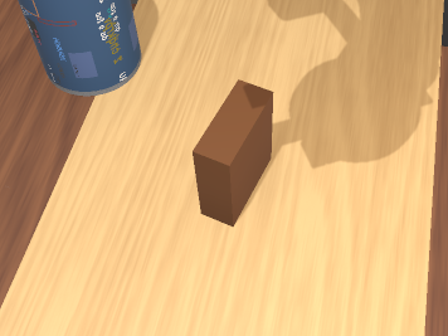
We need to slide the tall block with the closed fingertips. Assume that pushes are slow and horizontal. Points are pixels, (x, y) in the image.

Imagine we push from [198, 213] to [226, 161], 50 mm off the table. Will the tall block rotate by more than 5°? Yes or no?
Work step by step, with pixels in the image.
In the image, it goes mostly up.
The center of mass is at [235, 155]. Projected to the push's height, it's at [235, 142].
The push's line passes through the center of mass.
Pushing up, through the center of mass, slides it with almost no turn.
Answer: No
